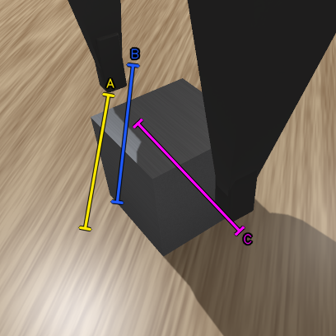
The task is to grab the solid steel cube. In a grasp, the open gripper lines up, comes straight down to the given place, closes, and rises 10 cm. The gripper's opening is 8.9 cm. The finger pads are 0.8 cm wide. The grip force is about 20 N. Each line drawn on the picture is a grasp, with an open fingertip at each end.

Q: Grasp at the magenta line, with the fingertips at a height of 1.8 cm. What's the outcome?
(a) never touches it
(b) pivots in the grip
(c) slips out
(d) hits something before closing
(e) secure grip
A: e
